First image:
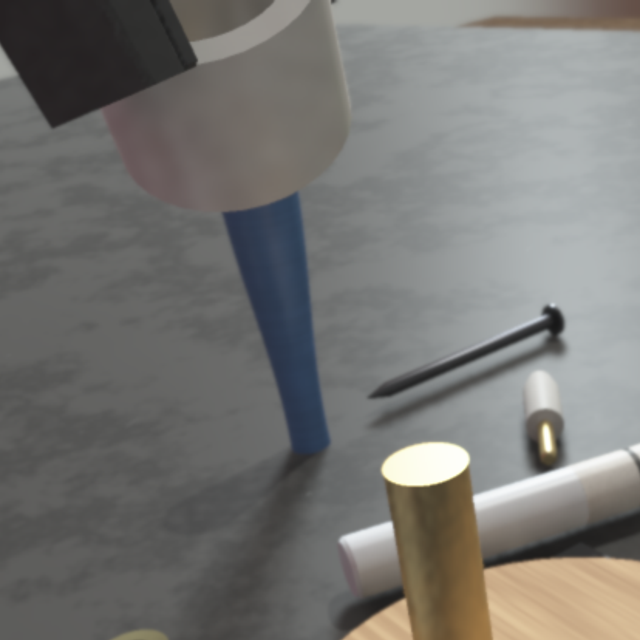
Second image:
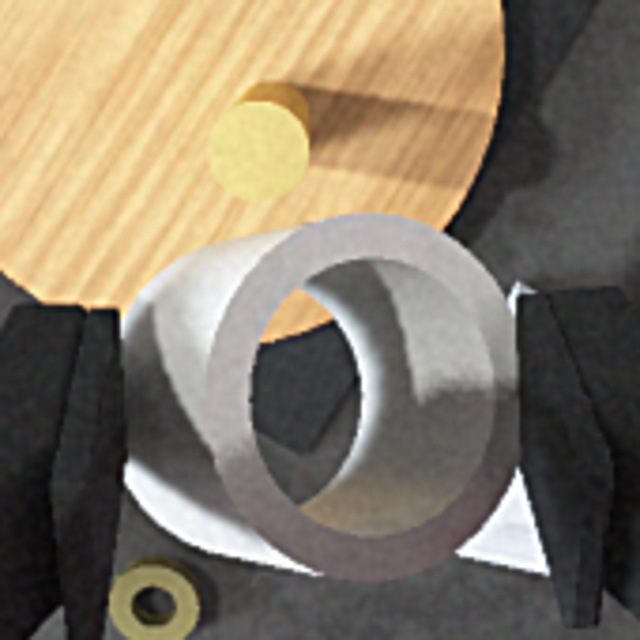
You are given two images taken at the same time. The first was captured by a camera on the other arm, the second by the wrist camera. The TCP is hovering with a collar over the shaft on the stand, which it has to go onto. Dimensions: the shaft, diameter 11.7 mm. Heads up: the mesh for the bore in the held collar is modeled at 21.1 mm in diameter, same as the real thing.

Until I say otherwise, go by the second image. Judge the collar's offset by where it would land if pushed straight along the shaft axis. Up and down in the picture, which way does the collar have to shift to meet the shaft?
Up
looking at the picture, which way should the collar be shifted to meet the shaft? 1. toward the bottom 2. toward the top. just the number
2
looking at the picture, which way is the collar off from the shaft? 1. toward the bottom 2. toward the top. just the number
1
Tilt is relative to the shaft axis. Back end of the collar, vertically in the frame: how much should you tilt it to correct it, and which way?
13°, down
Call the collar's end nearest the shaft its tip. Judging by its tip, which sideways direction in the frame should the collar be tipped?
Right
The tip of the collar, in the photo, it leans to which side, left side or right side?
left
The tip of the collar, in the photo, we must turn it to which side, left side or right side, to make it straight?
right
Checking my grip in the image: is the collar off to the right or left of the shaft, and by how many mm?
Right, 2 mm
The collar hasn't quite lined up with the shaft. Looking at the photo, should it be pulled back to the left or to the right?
It should be pulled back to the left.
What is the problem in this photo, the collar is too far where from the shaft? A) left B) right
B
